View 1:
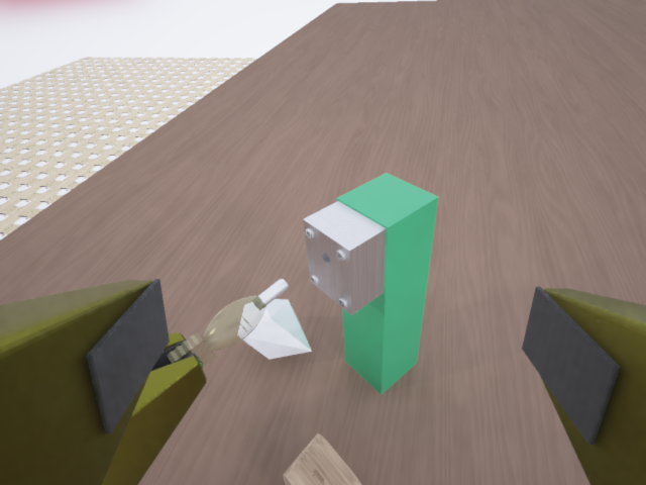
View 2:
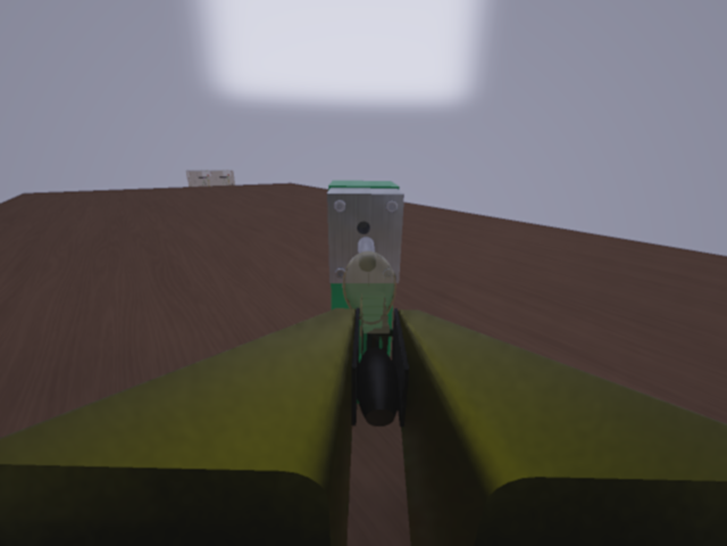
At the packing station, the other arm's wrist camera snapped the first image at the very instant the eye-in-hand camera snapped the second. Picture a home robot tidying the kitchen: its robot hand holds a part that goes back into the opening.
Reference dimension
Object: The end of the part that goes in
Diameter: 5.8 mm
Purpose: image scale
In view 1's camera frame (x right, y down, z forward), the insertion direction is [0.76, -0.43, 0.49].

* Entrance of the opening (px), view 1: (325, 258)
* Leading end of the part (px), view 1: (285, 282)
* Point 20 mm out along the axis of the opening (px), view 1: (293, 277)
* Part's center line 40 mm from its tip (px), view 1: (213, 339)
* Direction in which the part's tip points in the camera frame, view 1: [0.74, -0.57, 0.36]
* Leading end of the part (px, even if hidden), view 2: (365, 242)
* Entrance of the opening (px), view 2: (363, 227)
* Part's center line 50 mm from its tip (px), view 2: (373, 332)
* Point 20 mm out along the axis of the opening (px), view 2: (365, 238)
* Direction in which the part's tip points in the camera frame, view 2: [-0.03, -0.53, 0.85]
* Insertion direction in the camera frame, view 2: [-0.03, -0.36, 0.93]
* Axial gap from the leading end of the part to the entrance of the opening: 24.9 mm
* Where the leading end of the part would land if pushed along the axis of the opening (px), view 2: (363, 228)
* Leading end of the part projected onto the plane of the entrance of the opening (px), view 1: (325, 258)
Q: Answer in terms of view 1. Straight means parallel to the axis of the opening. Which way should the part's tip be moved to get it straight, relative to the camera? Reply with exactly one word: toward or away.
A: away
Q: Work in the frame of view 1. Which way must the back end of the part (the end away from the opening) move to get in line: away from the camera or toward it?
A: Toward it
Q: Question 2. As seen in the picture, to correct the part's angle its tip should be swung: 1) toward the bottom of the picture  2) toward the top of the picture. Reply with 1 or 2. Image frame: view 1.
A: 1
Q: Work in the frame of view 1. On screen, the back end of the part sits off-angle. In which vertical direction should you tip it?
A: Up
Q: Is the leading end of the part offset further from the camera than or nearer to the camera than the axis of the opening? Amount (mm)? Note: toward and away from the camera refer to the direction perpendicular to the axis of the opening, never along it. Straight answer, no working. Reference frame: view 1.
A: Further, 0.1 mm
